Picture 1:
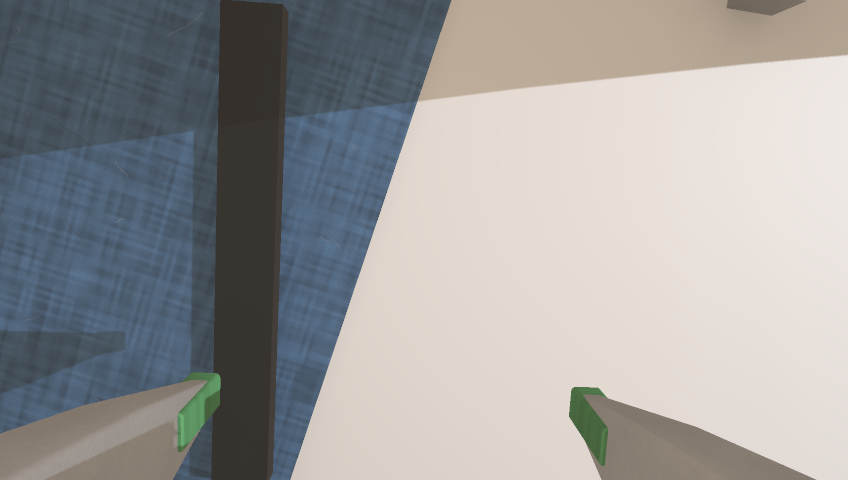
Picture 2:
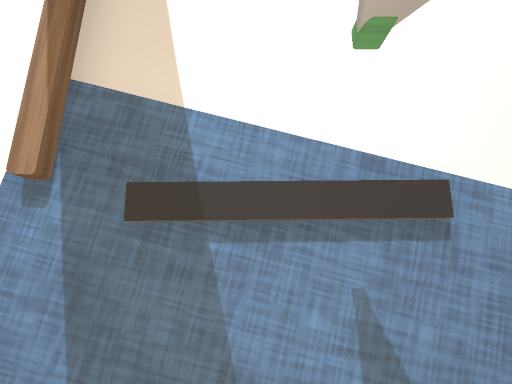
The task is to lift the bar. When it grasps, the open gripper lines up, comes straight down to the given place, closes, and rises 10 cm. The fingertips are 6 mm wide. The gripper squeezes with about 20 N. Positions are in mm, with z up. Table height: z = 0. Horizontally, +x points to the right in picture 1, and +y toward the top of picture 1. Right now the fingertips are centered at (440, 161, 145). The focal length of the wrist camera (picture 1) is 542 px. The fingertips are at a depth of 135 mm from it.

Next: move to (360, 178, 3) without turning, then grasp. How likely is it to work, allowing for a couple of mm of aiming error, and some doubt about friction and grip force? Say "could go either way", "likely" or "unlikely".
likely

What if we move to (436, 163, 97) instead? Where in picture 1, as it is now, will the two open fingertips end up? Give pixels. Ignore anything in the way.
(256, 323) and (514, 334)

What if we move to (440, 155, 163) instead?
(193, 447) and (592, 460)

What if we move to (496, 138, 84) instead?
(435, 379) and (668, 388)

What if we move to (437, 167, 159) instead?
(181, 387) and (571, 401)

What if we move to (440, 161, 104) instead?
(264, 337) and (532, 348)

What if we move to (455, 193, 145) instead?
(277, 259) and (635, 276)
